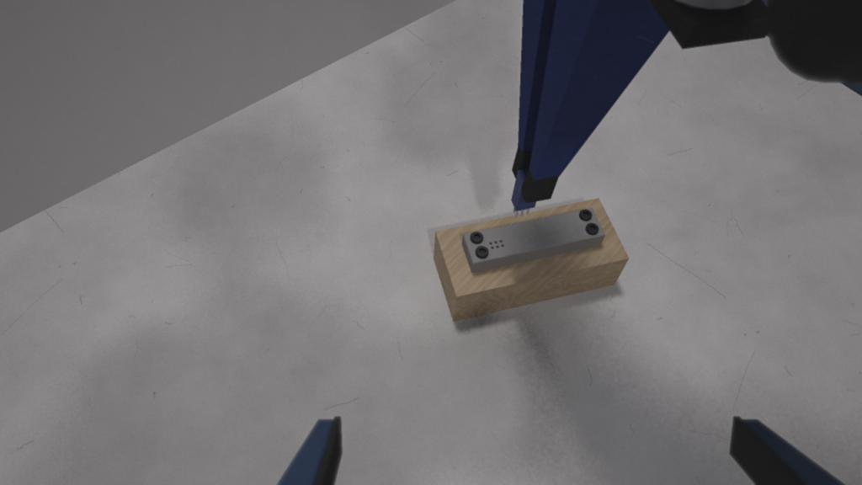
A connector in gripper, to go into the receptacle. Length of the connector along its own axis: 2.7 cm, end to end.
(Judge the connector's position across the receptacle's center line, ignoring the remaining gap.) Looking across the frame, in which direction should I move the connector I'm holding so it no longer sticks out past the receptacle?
To the left.
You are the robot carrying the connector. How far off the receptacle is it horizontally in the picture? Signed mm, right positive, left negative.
+7.2 mm
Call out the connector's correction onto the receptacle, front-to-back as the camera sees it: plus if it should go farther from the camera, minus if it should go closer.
+1.3 mm
